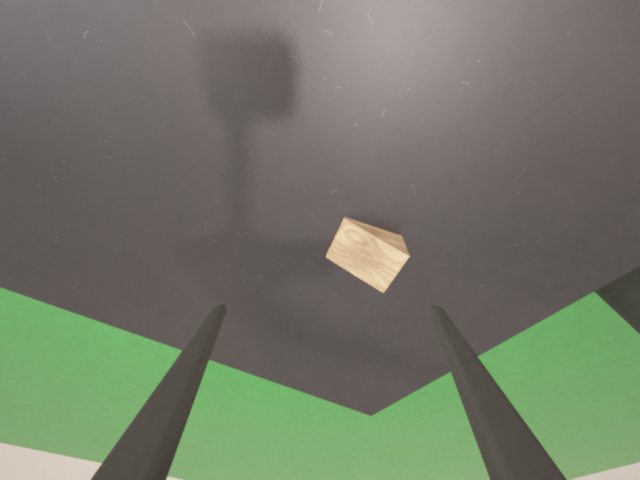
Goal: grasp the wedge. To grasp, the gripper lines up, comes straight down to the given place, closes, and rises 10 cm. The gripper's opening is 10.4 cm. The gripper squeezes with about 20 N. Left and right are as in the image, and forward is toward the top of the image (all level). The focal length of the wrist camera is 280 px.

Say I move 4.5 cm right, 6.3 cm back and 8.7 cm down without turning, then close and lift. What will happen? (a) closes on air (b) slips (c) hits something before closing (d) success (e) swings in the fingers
b

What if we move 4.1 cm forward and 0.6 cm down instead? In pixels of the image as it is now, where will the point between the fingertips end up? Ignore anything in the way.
(328, 235)

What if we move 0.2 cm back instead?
(326, 310)

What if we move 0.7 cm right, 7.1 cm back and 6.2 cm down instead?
(333, 308)

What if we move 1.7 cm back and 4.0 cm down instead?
(326, 278)

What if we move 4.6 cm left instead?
(237, 307)

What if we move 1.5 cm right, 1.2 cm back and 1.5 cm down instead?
(353, 303)

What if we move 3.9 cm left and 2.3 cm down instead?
(258, 276)

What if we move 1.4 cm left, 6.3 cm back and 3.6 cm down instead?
(306, 327)
